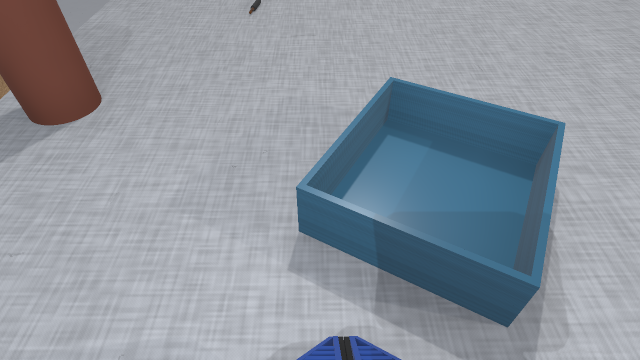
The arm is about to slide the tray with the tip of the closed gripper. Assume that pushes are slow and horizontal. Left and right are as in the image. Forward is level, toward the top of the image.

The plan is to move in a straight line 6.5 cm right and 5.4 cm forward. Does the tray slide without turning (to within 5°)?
No
